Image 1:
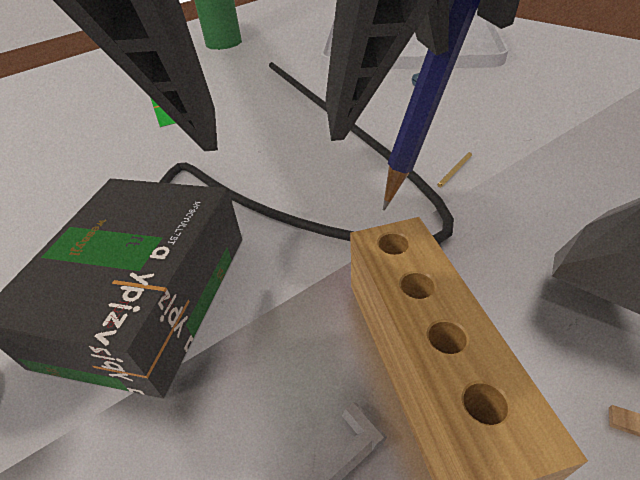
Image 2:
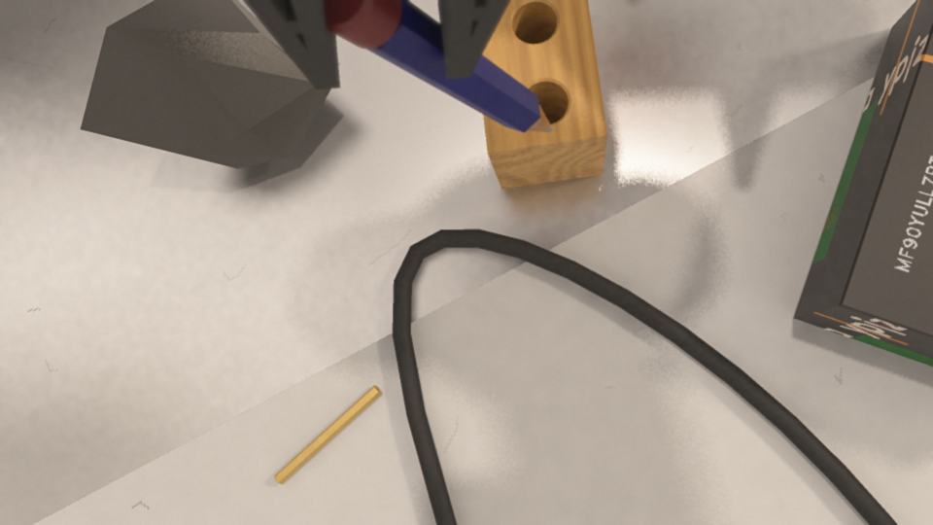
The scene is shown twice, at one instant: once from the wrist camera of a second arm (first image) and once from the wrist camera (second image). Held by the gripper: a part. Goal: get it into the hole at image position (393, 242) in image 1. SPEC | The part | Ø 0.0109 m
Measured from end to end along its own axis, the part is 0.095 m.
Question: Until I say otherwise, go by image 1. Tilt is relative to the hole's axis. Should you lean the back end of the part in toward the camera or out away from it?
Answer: toward
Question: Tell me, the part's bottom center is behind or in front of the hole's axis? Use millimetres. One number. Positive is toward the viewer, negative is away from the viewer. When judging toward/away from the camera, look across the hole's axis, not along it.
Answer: -10.7
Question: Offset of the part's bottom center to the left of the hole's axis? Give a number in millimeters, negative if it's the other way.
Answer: 5.5
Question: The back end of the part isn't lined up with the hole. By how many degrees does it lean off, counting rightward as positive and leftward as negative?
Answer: +15°
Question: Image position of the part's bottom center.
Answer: [383, 209]
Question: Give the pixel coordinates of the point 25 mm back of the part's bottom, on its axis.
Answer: [402, 159]
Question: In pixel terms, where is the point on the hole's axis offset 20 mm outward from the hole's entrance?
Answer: [396, 208]
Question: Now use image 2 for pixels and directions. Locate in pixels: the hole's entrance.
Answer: [544, 102]
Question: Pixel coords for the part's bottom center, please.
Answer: [550, 130]
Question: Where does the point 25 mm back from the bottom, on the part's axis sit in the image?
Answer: [515, 107]
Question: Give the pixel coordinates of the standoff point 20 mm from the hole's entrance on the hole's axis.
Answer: [541, 73]
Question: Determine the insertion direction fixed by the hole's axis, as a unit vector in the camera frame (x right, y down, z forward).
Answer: [0.15, 0.16, 0.98]
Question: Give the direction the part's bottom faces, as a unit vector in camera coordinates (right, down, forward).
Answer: [0.44, 0.05, 0.90]
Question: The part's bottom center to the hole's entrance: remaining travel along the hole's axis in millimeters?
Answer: 9.8 mm
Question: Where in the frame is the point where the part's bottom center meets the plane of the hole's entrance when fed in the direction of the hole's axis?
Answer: [551, 141]
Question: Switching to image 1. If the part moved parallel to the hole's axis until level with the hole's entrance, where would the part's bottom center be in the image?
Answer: [382, 225]
